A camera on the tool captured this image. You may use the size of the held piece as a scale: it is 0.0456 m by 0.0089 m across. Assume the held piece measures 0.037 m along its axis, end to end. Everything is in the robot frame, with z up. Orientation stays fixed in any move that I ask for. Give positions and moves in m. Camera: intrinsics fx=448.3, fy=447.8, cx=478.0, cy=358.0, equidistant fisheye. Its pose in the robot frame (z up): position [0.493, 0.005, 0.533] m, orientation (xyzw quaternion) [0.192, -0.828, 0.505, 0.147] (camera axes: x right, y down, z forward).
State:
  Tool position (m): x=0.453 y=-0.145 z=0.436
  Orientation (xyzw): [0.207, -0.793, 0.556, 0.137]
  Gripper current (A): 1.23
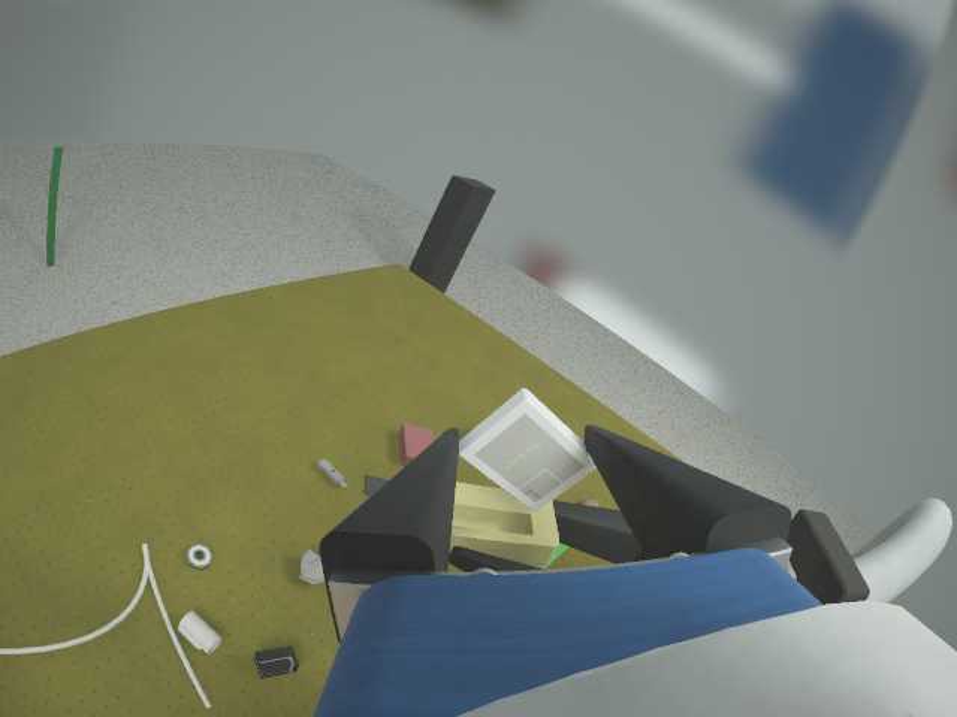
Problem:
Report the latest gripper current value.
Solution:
1.23 A

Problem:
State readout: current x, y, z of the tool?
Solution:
x=0.453 y=-0.145 z=0.436

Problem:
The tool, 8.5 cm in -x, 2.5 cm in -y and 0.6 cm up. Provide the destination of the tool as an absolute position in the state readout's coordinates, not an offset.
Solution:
x=0.368 y=-0.170 z=0.442
